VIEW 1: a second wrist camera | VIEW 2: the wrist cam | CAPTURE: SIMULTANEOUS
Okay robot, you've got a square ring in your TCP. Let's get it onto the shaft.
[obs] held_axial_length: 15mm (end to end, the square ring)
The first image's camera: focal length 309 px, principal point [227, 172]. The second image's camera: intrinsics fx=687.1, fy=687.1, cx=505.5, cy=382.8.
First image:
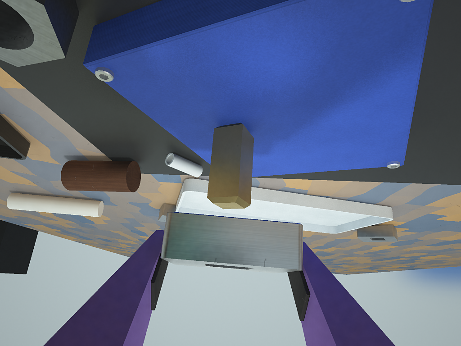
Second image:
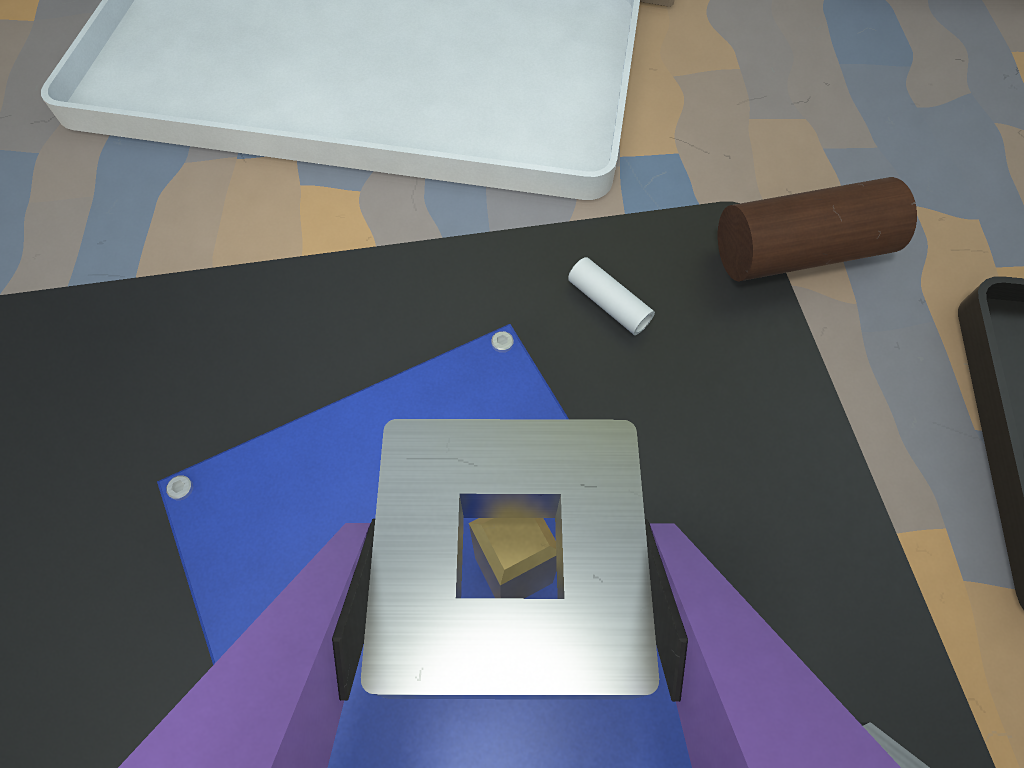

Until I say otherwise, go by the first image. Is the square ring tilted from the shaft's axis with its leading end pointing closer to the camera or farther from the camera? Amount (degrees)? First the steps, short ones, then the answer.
If it were straight, the square ring would be seen about 80° from end-on
It's seen about 81° from end-on
Its tail end leans 81 - 80 = 1° farther from the camera, so its leading end points closer to the camera
Answer: closer, 1 deg
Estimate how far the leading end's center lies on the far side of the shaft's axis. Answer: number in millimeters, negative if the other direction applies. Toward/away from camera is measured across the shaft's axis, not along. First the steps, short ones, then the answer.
The first image: leading end at [231, 228], shaft at [228, 205]
The second image: leading end at [509, 564], shaft at [515, 535]
Let g be the gap along the axis, d the offset away from the first image's camera, and s the offset to the right in the first image
s ≈ 1.6 mm
In the first image it looks 8.8 mm out along the axis: 0.97 g + 0.24 d = 8.8
In the second image it looks -5.3 mm out along the axis: 0.25 g + 0.96 d - 0.09 s = -5.3
Solving: g = 11.1 mm, d = -8.3 mm
Answer: -8.3
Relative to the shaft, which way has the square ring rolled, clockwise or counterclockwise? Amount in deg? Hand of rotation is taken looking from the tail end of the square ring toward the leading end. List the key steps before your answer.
Across its leading end, its midline runs from [173, 223] to [288, 233]
Matched to the shaft, that would run from [182, 228] to [287, 228]
So it's rolled about 28° clockwise
Answer: clockwise, 28 deg
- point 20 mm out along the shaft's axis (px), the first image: [225, 252]
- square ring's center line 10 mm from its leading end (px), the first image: [229, 254]
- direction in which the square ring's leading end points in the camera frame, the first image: [0.08, -0.94, 0.33]
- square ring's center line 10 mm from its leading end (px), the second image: [509, 551]
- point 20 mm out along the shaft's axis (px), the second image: [516, 506]
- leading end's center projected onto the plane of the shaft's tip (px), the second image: [509, 576]
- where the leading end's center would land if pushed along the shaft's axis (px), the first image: [233, 201]
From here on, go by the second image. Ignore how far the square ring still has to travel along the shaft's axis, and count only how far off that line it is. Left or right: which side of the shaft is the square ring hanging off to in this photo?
left
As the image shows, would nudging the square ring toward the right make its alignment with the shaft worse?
No
